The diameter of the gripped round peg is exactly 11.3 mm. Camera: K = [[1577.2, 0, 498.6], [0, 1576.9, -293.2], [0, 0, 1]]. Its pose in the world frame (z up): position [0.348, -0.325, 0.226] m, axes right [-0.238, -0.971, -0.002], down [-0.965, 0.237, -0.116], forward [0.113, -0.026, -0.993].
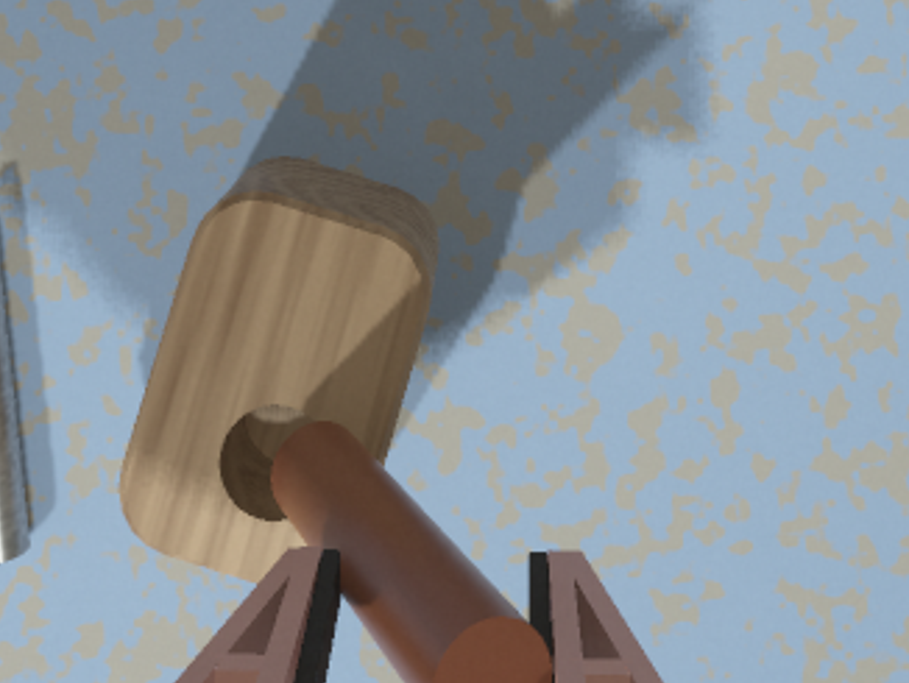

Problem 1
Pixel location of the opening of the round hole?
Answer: (274, 462)

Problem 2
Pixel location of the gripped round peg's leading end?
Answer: (317, 471)

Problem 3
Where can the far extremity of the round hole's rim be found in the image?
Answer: (255, 517)

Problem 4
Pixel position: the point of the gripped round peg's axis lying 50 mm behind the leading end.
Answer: (469, 658)

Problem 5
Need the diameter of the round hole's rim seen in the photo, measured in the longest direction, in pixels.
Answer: 117 px

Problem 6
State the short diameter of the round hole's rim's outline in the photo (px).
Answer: 110 px

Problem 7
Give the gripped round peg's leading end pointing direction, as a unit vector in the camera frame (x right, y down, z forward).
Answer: [-0.38, 0.11, 0.92]

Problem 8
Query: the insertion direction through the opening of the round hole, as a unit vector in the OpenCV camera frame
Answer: [0.00, 0.12, 0.99]

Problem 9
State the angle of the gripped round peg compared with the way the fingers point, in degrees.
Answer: 23°

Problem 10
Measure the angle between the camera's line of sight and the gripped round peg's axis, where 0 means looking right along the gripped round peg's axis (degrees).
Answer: 25°

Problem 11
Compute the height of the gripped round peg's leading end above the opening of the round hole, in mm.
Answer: 2.3 mm

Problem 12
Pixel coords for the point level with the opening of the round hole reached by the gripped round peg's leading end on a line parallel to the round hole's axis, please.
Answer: (319, 464)

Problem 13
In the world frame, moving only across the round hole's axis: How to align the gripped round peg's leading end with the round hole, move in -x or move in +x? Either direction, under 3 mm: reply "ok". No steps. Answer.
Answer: ok

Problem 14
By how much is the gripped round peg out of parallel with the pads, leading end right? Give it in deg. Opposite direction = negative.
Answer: -22

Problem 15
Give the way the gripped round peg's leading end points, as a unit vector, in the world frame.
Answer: [0.09, 0.37, -0.92]

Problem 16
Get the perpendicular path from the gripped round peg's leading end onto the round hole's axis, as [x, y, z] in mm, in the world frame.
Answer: [1.4, 5.2, 0.0]

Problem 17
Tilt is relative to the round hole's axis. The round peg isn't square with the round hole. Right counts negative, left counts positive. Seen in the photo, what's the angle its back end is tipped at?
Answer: -21°

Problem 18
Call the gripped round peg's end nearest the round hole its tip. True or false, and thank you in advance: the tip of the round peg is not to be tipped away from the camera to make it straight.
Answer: True

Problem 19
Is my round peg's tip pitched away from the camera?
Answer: Yes.

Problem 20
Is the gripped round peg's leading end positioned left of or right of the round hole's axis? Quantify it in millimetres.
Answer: Right, 5.1 mm

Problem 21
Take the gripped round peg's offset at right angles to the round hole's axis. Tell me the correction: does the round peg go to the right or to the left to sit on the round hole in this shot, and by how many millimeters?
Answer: To the left, 5.1 millimeters

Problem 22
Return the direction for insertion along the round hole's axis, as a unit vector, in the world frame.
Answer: [0.00, 0.00, -1.00]

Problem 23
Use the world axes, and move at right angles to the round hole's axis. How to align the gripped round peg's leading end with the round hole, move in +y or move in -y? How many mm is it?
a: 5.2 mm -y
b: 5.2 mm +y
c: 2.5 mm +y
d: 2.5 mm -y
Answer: b
